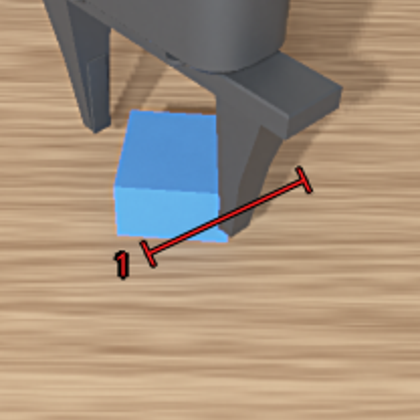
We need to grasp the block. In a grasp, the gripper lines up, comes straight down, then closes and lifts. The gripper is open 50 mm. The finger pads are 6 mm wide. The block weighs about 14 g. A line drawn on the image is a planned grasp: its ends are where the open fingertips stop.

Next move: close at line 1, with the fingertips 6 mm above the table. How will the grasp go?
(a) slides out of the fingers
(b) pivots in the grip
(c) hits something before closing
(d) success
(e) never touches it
a
